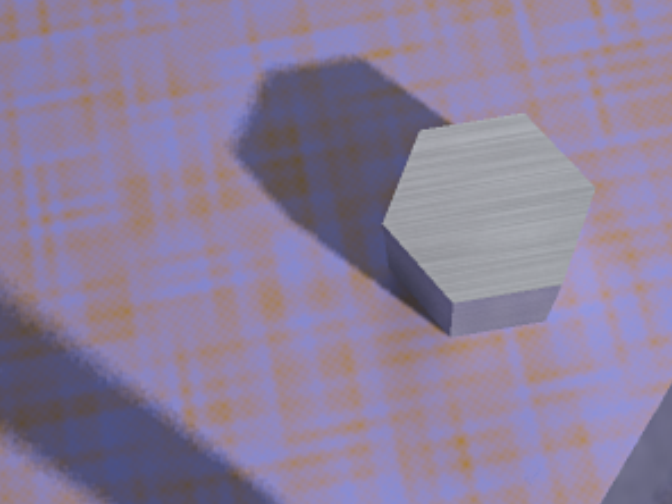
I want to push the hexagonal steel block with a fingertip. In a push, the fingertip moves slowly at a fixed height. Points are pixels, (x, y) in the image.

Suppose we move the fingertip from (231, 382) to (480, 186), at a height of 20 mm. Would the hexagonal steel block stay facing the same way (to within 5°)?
No.
